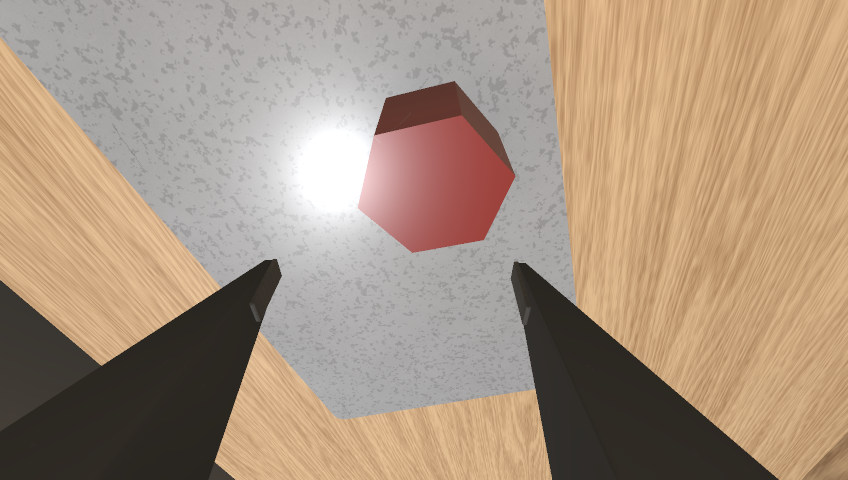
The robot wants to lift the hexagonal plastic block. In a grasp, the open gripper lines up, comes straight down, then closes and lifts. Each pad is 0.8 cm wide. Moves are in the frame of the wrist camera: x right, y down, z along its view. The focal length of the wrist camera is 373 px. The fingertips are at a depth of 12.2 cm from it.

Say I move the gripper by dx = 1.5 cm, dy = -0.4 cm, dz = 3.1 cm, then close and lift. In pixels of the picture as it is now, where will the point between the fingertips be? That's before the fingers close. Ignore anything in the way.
(439, 252)

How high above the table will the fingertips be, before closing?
4.7 cm

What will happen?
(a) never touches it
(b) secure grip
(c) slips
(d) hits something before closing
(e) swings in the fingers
a
